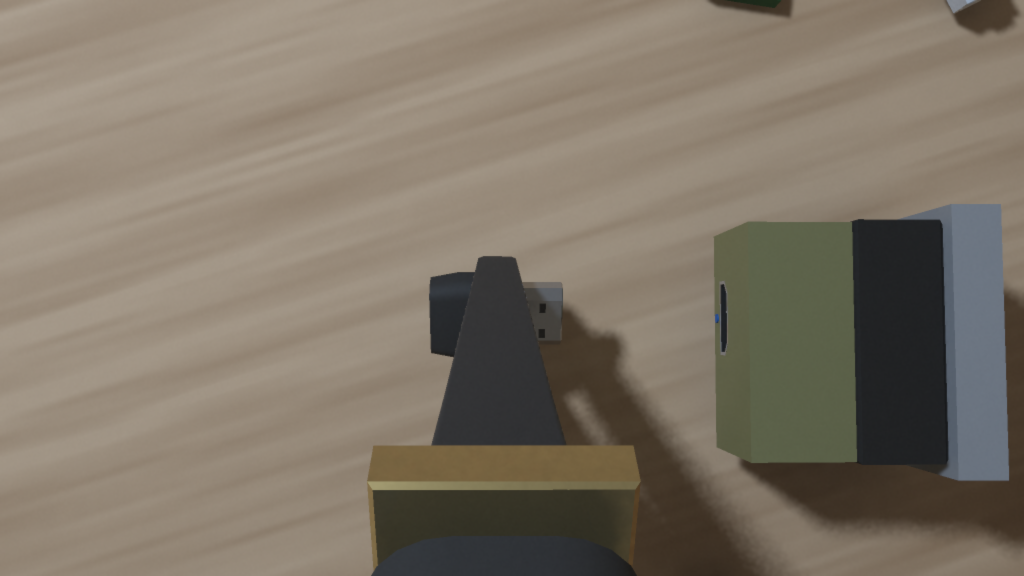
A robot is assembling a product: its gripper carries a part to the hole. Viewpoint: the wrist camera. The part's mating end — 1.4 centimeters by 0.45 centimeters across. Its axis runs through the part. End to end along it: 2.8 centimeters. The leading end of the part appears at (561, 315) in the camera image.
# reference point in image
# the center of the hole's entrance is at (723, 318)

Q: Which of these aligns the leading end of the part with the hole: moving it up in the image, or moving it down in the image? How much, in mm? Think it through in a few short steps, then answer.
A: Tip at (561, 315), hole at (723, 318)
Gap along the axis ≈ 35.4 mm
Pushed straight in, it lands at (724, 315)
Its miss has a component of 2.4 px up in the image
Scale that way ≈ 4.62 px/mm
Offset = 2.4 / 4.62 = 0.5 mm
=> Down, 0.5 mm

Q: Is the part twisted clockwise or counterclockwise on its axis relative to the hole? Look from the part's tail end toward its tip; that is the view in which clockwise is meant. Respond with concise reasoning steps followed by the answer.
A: Across its tip, its midline runs from (560, 343) to (562, 286)
Matched to the hole, that would run from (561, 348) to (561, 283)
So it's rolled about 31° clockwise
=> Clockwise

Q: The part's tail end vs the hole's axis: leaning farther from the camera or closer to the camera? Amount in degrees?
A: Farther, 1°

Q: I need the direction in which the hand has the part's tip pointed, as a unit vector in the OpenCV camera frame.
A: [1.00, 0.00, 0.02]

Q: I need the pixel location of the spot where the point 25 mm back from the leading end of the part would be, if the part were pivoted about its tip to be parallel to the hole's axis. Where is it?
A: (444, 315)

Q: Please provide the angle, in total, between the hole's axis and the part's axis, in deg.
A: 1°
